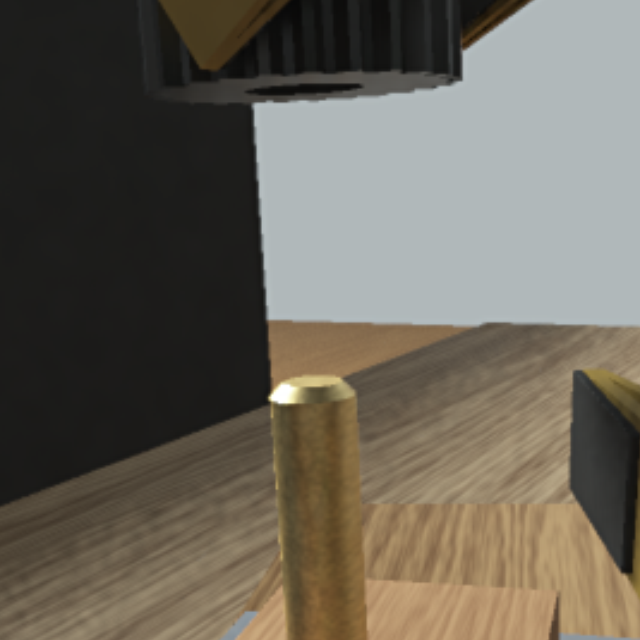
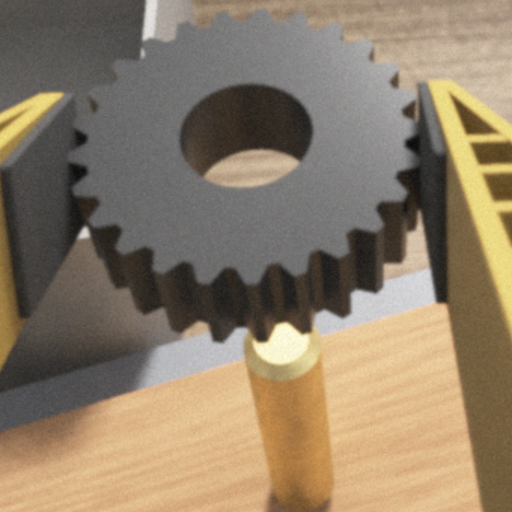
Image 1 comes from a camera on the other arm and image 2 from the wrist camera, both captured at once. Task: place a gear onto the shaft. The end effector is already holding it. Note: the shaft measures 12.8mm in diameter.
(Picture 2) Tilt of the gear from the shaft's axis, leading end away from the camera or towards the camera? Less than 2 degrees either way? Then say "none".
none
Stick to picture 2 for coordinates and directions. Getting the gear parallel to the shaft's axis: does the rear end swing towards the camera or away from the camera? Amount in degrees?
0 degrees
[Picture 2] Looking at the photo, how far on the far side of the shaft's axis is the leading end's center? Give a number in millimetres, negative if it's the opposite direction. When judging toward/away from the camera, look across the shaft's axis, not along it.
-1.5
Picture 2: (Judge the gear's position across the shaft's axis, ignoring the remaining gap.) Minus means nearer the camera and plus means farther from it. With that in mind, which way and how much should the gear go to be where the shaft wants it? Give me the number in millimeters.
+1.5 mm
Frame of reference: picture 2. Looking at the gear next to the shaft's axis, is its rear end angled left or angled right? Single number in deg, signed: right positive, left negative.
0
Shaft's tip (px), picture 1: [312, 381]
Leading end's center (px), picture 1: [304, 89]
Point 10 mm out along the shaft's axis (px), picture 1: [308, 313]
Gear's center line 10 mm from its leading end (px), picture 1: [299, 11]
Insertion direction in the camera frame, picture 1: [0.05, 0.97, 0.25]
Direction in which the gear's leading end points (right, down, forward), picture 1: [0.05, 0.97, 0.24]
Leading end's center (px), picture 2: [256, 198]
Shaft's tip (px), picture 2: [281, 339]
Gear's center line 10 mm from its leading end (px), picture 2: [249, 151]
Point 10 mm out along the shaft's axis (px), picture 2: [276, 307]
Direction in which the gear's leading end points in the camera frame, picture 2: [0.02, 0.62, 0.78]
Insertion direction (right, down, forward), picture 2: [0.02, 0.62, 0.79]
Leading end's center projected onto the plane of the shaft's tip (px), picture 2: [279, 347]
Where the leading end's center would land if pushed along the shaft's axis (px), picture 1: [320, 382]
